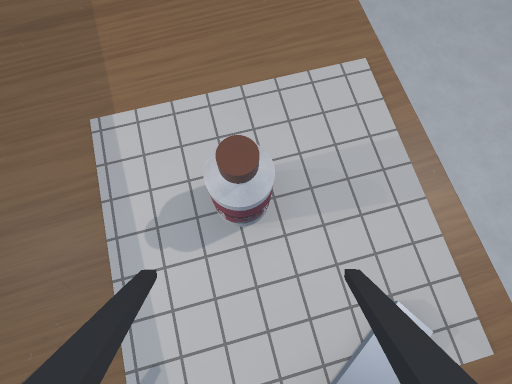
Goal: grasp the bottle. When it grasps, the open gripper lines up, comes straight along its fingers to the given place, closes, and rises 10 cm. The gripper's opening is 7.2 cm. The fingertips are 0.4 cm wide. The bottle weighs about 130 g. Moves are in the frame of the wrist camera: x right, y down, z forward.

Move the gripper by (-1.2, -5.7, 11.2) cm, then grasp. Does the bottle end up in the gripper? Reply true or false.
true

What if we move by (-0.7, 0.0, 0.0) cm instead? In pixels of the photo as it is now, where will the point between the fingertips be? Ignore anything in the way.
(232, 273)

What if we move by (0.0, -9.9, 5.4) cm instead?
(252, 69)
